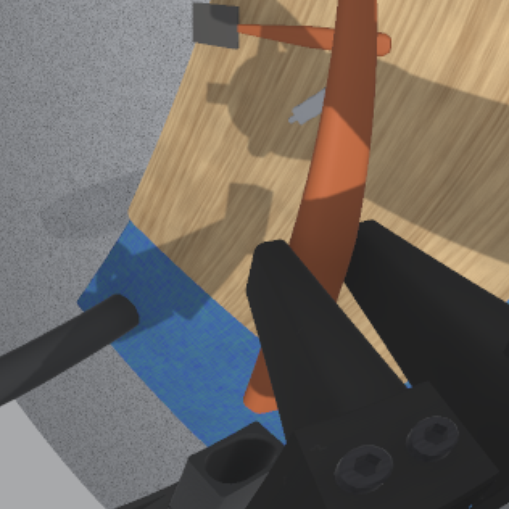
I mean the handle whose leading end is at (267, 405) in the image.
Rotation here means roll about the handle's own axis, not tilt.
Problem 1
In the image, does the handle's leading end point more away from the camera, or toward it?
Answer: away
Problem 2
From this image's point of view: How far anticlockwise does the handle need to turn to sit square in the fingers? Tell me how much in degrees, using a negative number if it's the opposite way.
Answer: 0
